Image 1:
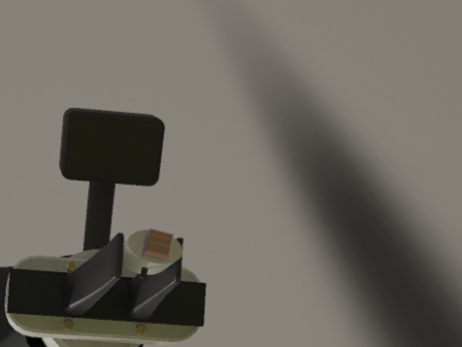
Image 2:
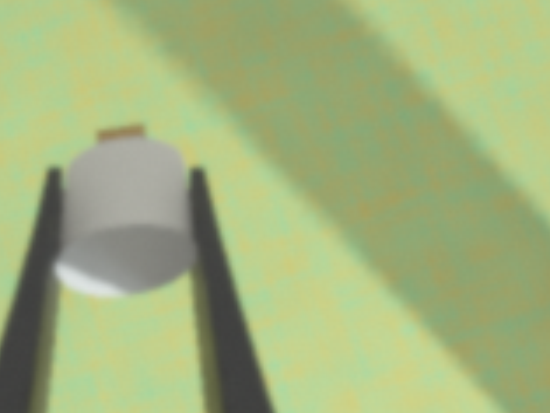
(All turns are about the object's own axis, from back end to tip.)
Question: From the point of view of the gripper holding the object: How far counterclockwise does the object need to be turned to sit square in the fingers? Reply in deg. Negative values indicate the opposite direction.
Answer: -9

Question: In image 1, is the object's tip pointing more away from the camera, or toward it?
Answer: toward

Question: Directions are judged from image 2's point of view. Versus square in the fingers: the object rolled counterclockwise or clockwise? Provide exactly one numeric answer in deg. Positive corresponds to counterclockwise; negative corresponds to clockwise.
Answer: 9

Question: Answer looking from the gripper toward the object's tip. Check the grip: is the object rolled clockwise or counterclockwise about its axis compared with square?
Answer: counterclockwise

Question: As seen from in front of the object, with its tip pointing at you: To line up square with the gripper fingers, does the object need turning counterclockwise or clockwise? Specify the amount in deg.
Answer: counterclockwise, 9°
